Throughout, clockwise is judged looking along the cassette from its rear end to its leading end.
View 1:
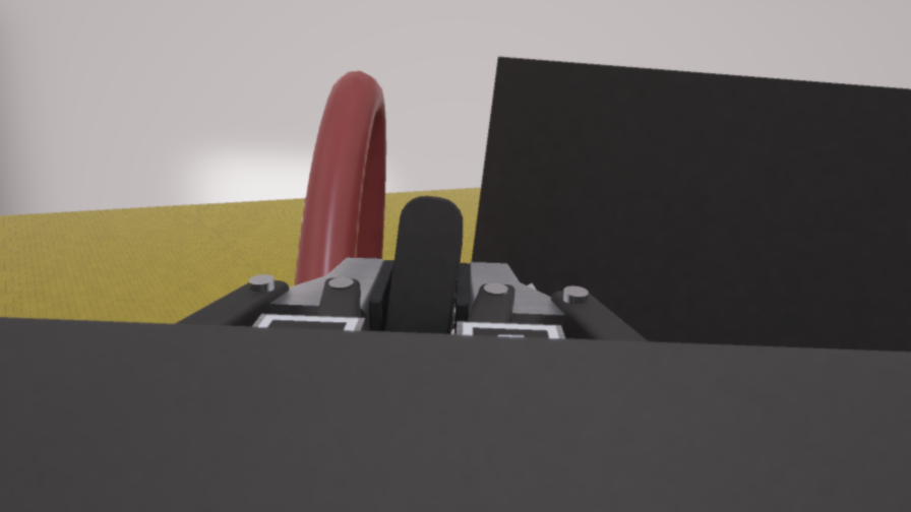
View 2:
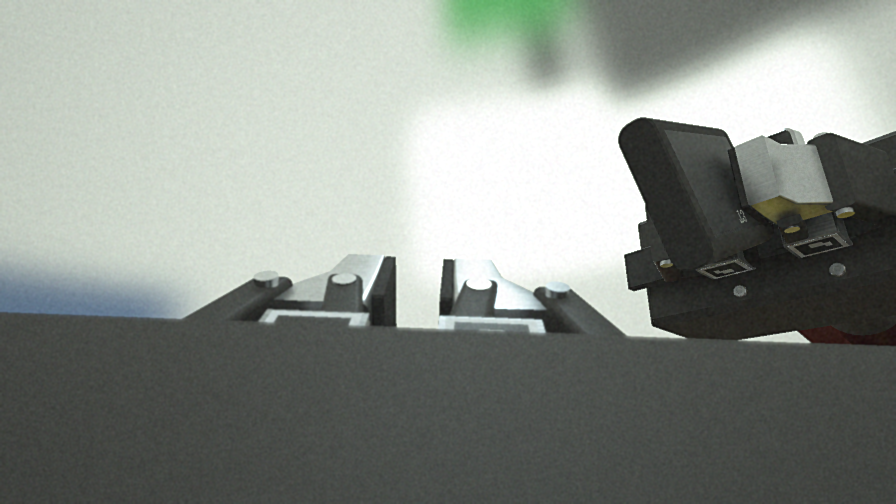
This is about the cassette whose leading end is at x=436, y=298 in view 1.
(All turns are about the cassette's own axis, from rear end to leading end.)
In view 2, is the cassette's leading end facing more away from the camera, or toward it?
Toward
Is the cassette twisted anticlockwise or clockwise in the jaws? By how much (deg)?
Clockwise, 5°
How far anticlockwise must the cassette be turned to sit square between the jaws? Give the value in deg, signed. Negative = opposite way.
5
